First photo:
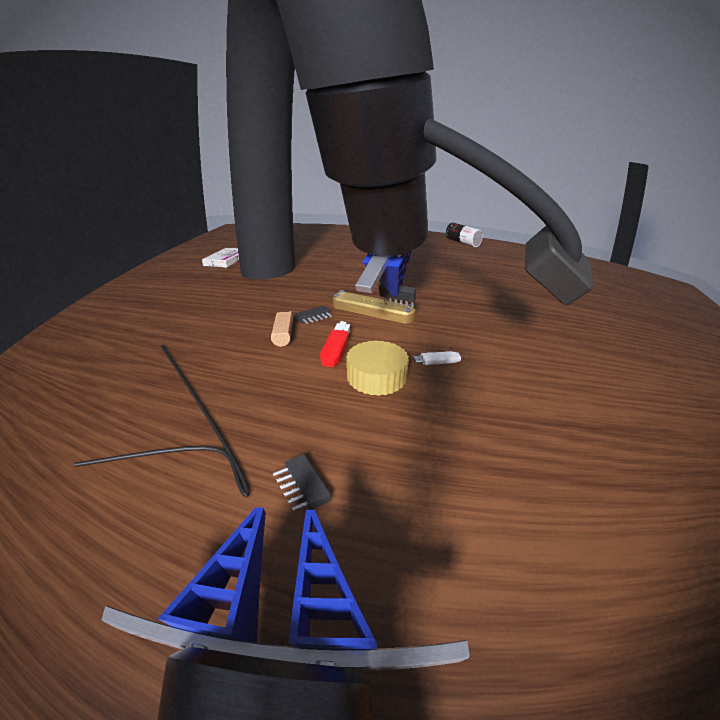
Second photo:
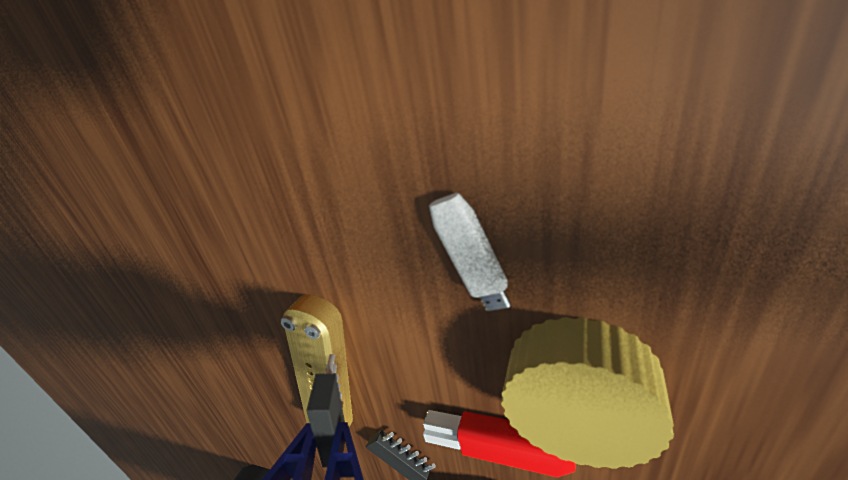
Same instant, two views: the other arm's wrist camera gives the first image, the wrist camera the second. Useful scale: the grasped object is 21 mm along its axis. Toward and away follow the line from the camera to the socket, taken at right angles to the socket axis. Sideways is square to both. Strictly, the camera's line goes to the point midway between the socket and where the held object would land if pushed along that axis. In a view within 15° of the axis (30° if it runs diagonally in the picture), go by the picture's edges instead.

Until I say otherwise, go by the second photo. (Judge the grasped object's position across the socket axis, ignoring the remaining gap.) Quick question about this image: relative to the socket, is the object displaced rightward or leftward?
It's displaced rightward.

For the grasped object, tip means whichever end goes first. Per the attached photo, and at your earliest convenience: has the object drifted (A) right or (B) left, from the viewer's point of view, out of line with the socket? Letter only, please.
A

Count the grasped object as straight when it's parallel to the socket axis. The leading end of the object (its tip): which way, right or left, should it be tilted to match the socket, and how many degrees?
Right, 20°

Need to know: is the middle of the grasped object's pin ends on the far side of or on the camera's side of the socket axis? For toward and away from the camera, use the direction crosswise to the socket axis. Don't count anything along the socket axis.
Camera's side

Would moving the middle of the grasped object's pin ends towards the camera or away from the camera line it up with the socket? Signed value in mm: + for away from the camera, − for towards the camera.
40.6
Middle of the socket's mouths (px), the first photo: [374, 301]
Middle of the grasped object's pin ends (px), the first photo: [398, 304]
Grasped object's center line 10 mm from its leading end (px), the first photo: [397, 296]
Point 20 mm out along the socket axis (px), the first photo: [375, 282]
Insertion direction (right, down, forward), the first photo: [-0.02, 0.84, 0.54]
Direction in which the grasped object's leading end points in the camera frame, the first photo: [0.15, 0.60, 0.79]
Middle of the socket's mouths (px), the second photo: [312, 384]
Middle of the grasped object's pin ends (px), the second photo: [336, 380]
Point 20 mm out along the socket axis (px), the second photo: [282, 426]
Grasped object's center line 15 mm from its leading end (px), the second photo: [328, 423]
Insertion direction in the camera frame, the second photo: [0.35, -0.51, 0.79]
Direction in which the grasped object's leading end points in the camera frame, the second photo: [-0.03, -0.56, 0.82]
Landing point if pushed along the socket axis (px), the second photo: [356, 349]
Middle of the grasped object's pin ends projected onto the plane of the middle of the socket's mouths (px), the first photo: [397, 318]
